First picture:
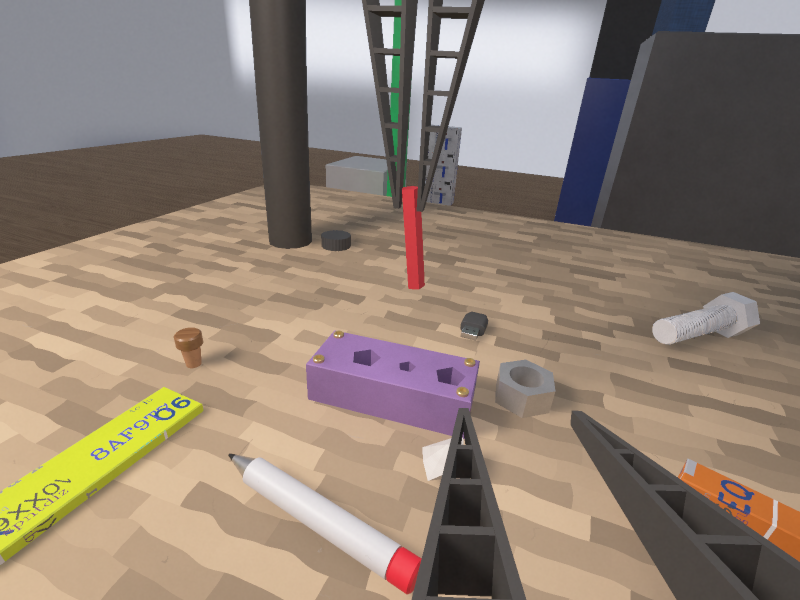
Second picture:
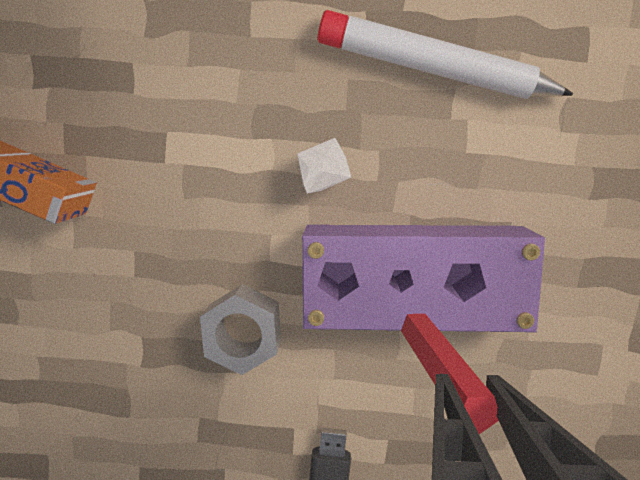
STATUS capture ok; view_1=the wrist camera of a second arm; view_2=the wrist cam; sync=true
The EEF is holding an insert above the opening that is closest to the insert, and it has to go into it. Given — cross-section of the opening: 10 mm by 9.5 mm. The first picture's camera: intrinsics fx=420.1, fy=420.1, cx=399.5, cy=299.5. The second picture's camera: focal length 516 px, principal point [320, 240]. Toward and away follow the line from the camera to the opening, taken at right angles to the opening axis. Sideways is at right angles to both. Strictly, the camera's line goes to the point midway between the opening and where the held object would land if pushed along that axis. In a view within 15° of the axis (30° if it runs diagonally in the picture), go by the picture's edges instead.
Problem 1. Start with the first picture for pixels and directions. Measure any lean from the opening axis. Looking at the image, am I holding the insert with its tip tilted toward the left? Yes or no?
No

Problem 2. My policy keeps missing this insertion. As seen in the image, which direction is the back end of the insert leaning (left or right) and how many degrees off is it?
Left, 7 degrees

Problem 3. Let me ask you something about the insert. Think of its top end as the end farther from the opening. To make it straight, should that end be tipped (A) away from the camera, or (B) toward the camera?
B

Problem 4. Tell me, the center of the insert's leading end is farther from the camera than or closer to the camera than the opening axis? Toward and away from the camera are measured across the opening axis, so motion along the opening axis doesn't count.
closer

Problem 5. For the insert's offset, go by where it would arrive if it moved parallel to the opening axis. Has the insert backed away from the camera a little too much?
No

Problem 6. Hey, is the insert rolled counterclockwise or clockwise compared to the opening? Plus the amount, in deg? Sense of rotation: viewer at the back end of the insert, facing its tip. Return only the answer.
0 degrees
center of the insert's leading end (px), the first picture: [415, 286]
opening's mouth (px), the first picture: [407, 366]
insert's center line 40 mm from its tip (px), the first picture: [411, 209]
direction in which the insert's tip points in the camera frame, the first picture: [0.07, 0.90, 0.43]
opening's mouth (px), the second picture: [401, 280]
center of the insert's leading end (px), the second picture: [415, 325]
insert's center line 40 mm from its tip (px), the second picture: [462, 390]
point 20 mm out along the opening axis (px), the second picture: [407, 295]
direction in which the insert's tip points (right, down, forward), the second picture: [-0.08, -0.20, 0.98]
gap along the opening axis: 0.0520 m
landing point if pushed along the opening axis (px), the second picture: [397, 278]
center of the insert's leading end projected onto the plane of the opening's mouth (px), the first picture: [409, 367]

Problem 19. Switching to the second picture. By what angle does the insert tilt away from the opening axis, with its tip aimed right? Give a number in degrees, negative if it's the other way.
-7
